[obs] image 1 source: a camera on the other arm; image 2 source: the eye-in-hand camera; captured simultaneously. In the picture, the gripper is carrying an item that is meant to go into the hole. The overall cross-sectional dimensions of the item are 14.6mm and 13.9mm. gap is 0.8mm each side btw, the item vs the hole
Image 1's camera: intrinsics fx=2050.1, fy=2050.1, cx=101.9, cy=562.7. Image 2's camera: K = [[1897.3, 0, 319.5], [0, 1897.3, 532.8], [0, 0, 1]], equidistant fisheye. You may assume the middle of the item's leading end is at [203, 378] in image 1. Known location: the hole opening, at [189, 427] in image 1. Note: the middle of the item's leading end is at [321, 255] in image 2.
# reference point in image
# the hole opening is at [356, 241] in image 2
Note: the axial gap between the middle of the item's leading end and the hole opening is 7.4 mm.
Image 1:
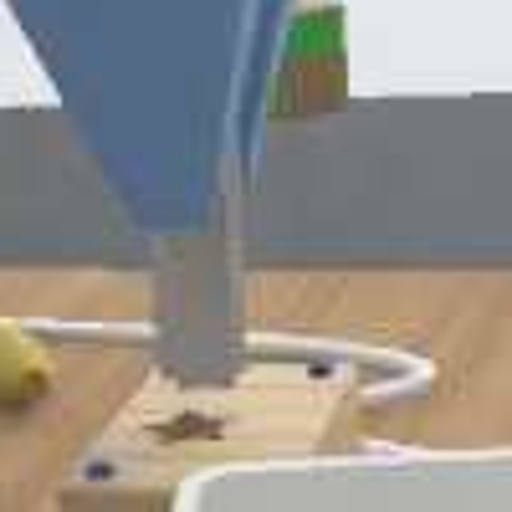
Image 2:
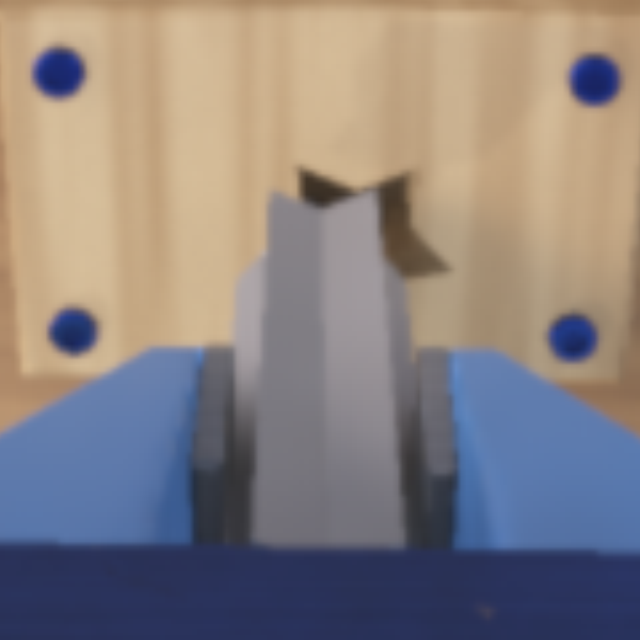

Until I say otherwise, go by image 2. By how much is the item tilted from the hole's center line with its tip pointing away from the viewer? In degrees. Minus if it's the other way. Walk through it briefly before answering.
If it were straight, the item would be seen about 26° from end-on
It's seen about 24° from end-on
Its back end leans 26 - 24 = 2° toward the viewer, so its tip points away from the viewer
=> 2

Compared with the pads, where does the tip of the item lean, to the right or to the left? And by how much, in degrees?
left, 1°

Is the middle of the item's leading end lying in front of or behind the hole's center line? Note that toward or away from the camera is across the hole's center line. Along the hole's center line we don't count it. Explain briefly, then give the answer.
Image 2: tip at [321, 255], hole at [356, 241]
Image 1: tip at [203, 378], hole at [189, 427]
Let g be the gap along the axis, d the offset away from image 2's camera, and s the offset to the right in image 2
s ≈ -3.1 mm
In image 2 it looks 1.1 mm out along the axis: 0.44 g + 0.9 d + 0.02 s = 1.1
In image 1 it looks 7.7 mm out along the axis: 0.94 g + 0.09 d - 0.33 s = 7.7
Solving: g = 7.3 mm, d = -2.3 mm
=> in front

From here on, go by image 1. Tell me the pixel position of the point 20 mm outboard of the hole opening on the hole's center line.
[178, 309]

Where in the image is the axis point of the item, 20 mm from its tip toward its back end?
[197, 258]

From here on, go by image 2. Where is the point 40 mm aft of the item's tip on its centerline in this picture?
[325, 499]

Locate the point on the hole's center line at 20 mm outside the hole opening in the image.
[359, 350]

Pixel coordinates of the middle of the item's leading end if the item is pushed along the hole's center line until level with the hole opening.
[321, 218]

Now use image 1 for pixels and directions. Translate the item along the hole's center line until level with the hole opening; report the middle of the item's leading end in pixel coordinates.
[207, 420]
